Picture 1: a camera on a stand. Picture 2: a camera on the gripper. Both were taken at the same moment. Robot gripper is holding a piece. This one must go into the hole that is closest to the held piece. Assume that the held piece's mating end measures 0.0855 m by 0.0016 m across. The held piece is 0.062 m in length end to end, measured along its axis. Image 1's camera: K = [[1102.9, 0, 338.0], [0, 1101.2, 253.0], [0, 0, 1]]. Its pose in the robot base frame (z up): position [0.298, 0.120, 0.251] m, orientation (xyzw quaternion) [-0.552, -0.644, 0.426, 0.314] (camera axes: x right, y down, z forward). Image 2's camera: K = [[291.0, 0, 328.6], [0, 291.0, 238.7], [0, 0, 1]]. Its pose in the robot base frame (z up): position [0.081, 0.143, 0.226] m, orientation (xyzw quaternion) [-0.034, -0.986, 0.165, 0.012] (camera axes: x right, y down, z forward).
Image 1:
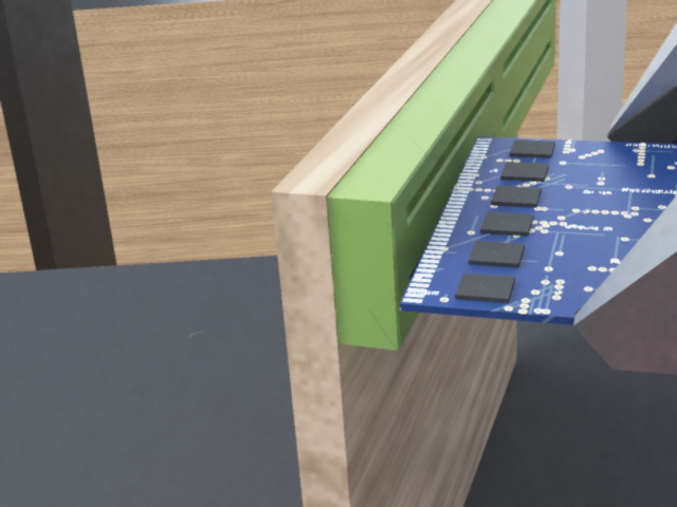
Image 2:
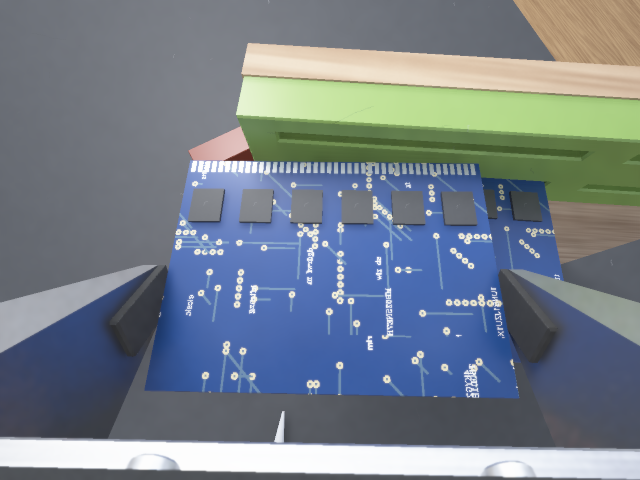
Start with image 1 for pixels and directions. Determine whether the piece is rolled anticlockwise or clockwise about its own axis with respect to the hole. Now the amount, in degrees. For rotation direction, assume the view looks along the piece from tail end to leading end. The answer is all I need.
1° anticlockwise
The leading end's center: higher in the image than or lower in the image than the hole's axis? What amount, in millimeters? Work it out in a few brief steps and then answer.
Leading end at (444, 210), hole at (456, 141)
Gap along the axis ≈ 3.5 mm
Pushed straight in, it lands at (428, 209)
Its miss has a component of 69.7 px toward the bottom of the picture
Scale that way ≈ 4.33 px/mm
Offset = 69.7 / 4.33 = 16.1 mm
=> 16.1 mm lower
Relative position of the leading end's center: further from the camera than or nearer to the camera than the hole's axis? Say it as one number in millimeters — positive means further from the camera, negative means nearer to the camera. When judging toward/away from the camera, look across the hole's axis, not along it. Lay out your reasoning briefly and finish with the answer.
Image 1: leading end at (444, 210), hole at (456, 141)
Image 2: leading end at (333, 163), hole at (431, 146)
Let g be the gap along the axis, d the offset away from image 1's camera, and s the offset downward in image 1
s ≈ 16.1 mm
In image 1 it looks -1.8 mm out along the axis: 0.97 g + 0.22 d - 0.01 s = -1.8
In image 2 it looks -27.7 mm across the axis (right is positive): 0.72 d - 0.69 s = -27.7
Solving: g = 3.5 mm, d = -23.0 mm
=> -23.0
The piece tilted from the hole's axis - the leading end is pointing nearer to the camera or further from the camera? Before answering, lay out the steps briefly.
Leading end at (444, 210)
30 mm back along its center line: (582, 218)
If it were straight, that would be at (581, 221)
The difference has a component of 0.7 px further from the camera
At about 0.55 px/mm, that's 0.7 / 0.55 = 1.3 mm
Its tail end leans asin(1.3 / 30) = 2° that way, so its leading end points nearer to the camera
=> Nearer
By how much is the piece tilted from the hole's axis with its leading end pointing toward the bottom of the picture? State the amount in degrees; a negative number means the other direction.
1
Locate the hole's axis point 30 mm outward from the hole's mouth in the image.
(583, 148)
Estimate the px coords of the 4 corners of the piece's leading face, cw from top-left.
(475, 139), (475, 145), (402, 305), (401, 298)
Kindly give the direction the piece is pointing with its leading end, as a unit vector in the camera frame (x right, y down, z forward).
[-0.96, -0.07, 0.28]
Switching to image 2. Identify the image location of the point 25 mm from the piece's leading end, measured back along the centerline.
(332, 242)
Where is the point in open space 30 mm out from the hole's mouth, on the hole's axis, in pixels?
(437, 247)
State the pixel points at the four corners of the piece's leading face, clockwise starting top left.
(197, 160), (471, 163), (469, 166), (199, 163)
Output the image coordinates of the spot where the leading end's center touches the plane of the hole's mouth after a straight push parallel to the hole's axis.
(334, 153)
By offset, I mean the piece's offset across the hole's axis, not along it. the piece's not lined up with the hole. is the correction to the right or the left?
to the right
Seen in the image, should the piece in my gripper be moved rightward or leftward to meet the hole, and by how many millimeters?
Rightward, 28.0 mm
